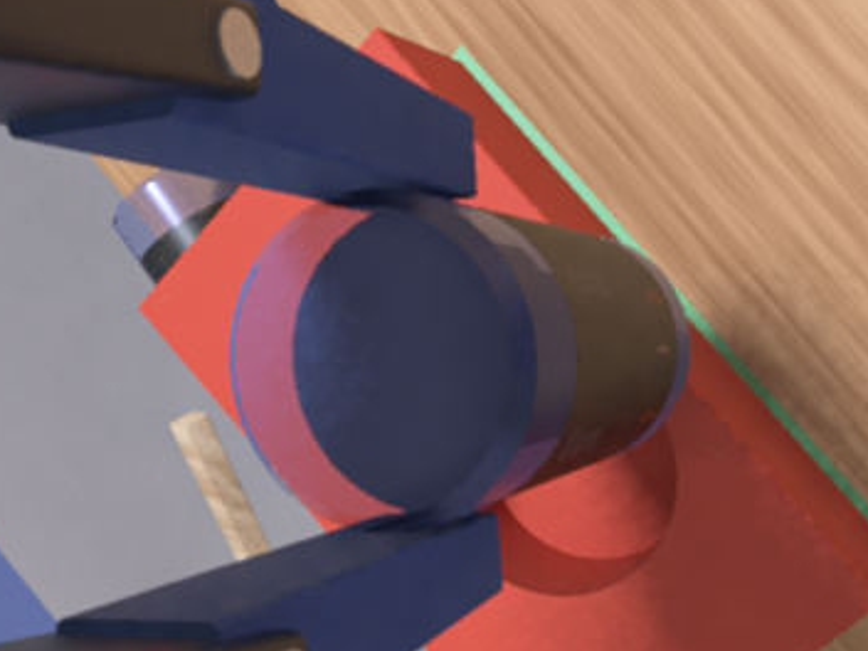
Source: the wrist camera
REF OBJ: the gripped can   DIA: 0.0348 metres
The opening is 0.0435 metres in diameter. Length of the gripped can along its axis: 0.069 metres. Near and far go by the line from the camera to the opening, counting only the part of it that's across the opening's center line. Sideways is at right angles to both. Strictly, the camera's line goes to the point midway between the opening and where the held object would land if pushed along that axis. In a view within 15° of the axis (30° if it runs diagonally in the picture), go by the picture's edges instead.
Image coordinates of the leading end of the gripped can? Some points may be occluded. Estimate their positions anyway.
(585, 348)
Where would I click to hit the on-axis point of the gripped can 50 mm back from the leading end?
(449, 358)
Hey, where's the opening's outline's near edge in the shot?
(664, 423)
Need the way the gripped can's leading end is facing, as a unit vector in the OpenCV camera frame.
[0.32, -0.10, 0.94]
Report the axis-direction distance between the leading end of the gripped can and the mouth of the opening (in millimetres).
10.9 mm
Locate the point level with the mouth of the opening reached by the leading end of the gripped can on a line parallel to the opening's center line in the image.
(603, 342)
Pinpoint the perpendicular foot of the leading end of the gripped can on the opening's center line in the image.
(532, 487)
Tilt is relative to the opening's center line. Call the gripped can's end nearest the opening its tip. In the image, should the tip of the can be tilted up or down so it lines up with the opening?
up
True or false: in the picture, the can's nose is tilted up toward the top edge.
False
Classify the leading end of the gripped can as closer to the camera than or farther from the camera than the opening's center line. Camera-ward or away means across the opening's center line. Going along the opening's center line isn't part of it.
Closer
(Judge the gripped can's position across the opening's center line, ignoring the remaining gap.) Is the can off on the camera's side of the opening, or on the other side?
the camera's side
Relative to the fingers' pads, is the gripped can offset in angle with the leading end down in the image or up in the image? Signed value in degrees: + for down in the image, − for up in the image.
0
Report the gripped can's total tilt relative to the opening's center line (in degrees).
4 degrees
